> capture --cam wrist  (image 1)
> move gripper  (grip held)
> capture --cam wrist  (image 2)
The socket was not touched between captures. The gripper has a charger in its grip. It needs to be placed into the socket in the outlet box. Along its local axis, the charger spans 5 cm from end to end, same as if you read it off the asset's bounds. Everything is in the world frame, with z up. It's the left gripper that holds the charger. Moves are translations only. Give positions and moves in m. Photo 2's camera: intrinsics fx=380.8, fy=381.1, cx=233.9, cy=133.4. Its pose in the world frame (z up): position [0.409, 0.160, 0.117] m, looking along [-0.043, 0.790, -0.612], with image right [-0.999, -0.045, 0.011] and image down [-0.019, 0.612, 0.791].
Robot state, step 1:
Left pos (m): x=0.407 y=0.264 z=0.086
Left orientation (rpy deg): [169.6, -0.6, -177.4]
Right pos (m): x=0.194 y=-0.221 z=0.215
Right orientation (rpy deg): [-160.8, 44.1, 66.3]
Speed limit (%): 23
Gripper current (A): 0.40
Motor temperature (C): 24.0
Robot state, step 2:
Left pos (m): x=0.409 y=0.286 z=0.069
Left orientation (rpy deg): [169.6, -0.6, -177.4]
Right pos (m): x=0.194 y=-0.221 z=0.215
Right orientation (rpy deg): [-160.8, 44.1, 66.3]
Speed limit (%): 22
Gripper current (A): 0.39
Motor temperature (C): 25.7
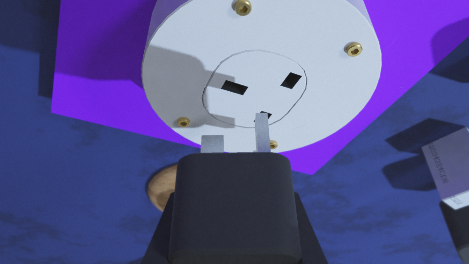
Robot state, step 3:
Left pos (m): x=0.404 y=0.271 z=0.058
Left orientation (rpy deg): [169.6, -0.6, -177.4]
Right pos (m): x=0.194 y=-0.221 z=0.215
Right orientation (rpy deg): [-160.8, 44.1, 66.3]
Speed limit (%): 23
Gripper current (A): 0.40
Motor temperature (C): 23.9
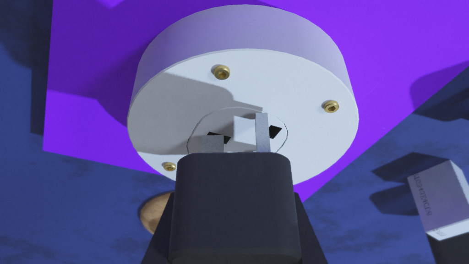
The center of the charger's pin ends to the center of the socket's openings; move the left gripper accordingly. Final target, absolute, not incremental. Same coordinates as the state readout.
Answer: x=0.403 y=0.276 z=0.057
